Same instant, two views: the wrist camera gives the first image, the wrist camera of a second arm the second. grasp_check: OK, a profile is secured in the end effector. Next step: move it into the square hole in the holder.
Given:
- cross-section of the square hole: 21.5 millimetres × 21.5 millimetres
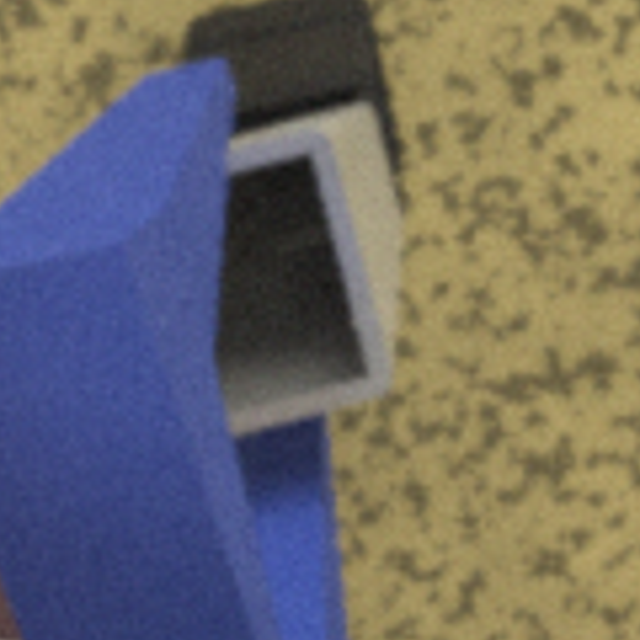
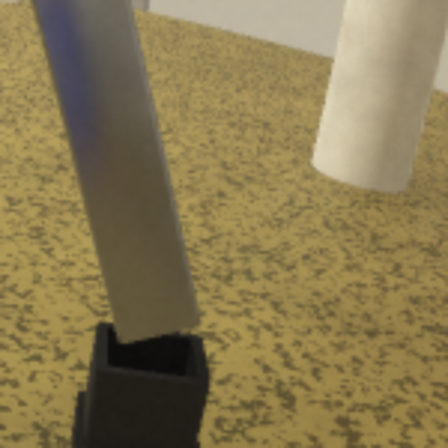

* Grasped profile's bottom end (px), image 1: (322, 183)
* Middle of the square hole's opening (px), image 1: (301, 165)
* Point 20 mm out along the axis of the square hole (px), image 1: (308, 222)
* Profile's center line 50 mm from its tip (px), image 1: (300, 209)
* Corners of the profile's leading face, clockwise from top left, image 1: (239, 135), (370, 100), (405, 232), (274, 267)
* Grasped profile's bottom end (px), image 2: (157, 316)
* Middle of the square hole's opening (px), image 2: (151, 351)
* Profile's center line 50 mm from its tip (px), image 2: (110, 121)
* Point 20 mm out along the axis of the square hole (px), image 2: (166, 276)
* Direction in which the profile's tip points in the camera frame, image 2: [0.22, 0.81, 0.54]
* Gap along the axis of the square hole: 8.2 mm
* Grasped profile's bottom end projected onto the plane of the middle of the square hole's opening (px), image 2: (151, 346)
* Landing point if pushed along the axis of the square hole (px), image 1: (319, 161)
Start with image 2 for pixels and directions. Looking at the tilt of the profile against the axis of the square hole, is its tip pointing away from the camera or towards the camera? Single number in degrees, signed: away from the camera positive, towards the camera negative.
5
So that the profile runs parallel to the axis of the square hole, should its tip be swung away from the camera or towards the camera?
Towards
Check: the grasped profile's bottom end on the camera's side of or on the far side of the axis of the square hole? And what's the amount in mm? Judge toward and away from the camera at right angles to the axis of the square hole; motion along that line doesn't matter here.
Far side, 2.7 mm
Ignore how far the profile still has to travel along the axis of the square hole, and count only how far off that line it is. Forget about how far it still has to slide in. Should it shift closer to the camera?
Yes
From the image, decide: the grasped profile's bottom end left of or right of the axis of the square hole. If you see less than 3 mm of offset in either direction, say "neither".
neither
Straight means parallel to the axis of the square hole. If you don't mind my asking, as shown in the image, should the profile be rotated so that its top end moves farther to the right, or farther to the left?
Its top end should move 21° farther to the right.
